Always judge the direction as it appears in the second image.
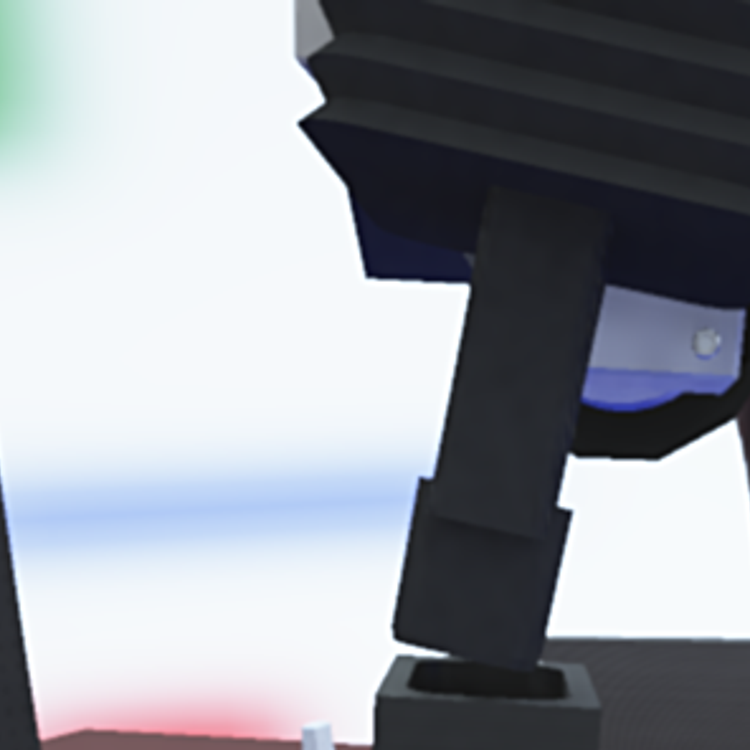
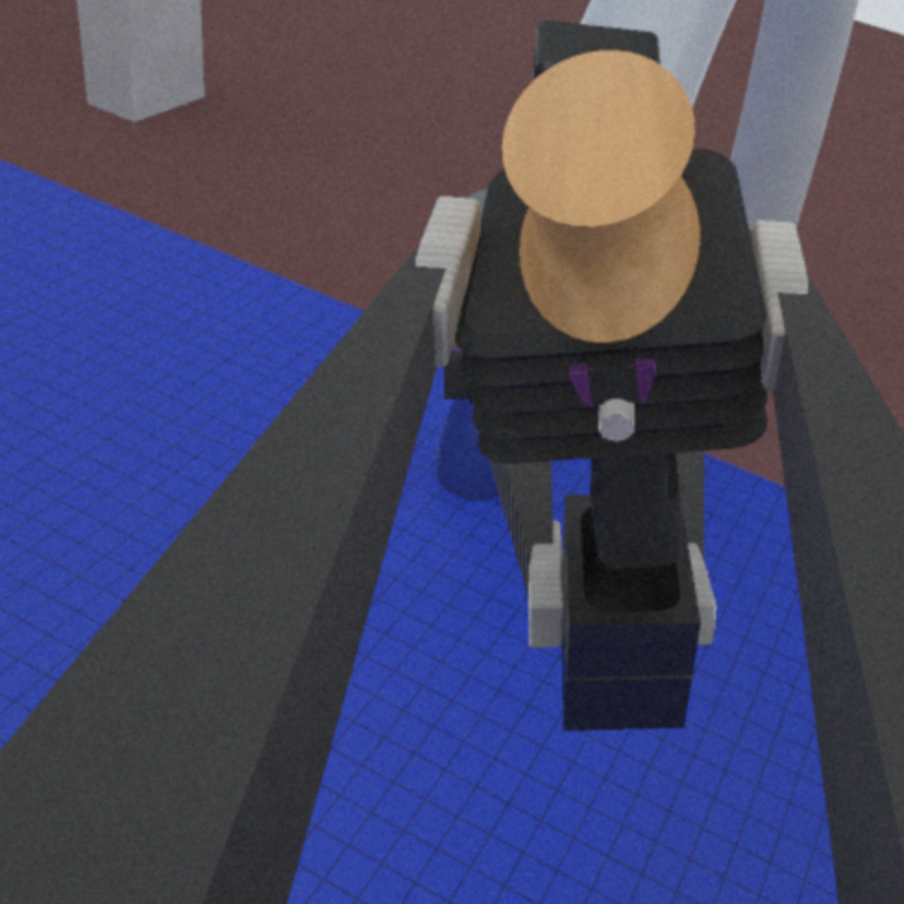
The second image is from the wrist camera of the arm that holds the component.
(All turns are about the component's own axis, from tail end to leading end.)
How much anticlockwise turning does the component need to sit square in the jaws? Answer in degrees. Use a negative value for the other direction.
-2

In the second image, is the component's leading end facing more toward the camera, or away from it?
away
